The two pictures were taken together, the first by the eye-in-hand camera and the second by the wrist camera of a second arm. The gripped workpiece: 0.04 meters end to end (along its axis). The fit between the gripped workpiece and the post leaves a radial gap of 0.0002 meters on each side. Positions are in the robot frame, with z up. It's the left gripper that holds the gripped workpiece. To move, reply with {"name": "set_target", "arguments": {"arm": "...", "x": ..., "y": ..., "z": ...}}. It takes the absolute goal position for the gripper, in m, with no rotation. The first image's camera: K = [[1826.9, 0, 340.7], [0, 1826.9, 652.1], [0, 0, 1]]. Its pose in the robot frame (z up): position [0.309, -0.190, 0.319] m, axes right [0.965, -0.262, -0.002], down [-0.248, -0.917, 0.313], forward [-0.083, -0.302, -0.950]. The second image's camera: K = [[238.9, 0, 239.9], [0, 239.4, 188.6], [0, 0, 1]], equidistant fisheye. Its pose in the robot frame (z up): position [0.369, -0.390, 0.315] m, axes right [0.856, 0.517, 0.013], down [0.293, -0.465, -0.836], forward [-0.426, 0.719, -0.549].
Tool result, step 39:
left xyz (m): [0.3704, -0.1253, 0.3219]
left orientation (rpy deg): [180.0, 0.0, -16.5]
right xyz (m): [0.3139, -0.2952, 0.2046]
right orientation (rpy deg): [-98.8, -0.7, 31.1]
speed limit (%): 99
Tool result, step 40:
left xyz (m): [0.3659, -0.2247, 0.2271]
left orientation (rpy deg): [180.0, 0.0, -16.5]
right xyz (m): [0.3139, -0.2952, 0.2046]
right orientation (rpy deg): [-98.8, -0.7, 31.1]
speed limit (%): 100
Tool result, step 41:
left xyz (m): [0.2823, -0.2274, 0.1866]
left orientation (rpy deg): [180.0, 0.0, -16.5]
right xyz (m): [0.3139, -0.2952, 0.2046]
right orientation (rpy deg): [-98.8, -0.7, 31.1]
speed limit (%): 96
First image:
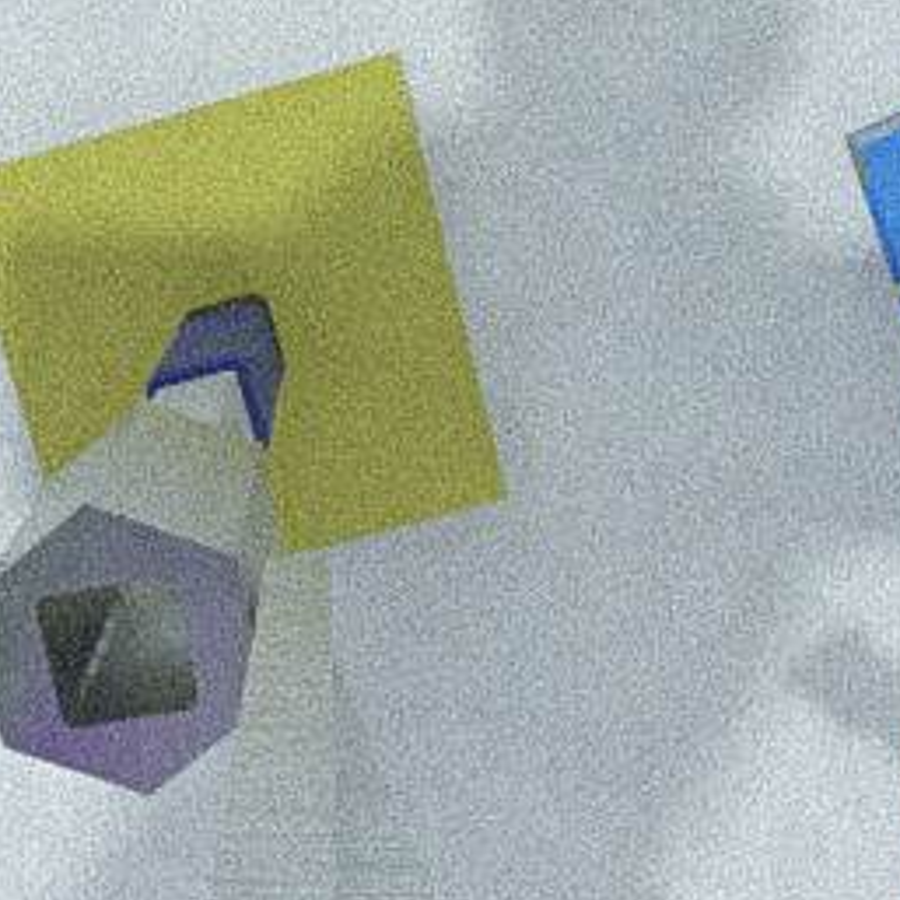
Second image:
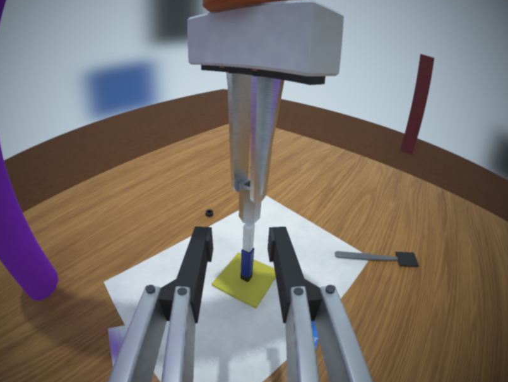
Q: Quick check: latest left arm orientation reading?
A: [180.0, 0.0, -16.5]

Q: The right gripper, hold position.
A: {"name": "set_target", "arguments": {"arm": "right", "x": 0.3139, "y": -0.2952, "z": 0.2046}}
